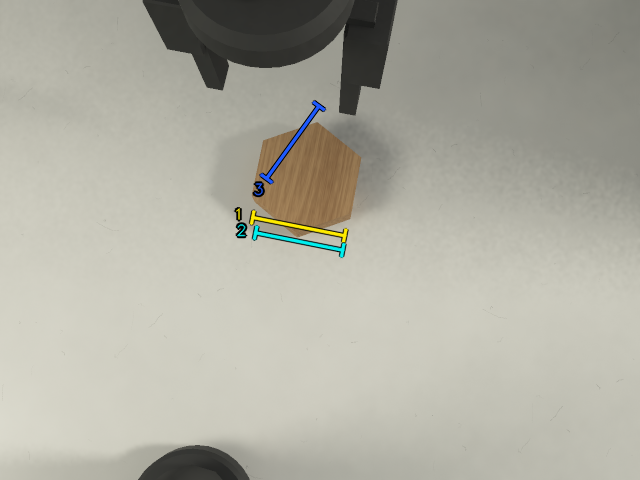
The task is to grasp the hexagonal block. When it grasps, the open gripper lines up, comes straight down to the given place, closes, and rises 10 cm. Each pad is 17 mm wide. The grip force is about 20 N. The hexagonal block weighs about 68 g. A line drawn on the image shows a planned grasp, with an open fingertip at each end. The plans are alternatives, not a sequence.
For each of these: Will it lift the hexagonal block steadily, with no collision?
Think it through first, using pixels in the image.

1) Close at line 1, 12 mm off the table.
Open fingertips: (252, 217) and (344, 235)
Way in: clear.
The fingers overlap it by 10 mm from their tips.
They meet a corner or a slope.
That's too steep for friction to hold.
Answer: No

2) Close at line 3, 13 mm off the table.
Open fingertips: (266, 178) and (318, 106)
Way in: a finger hits the hexagonal block at (257, 172).
Answer: No
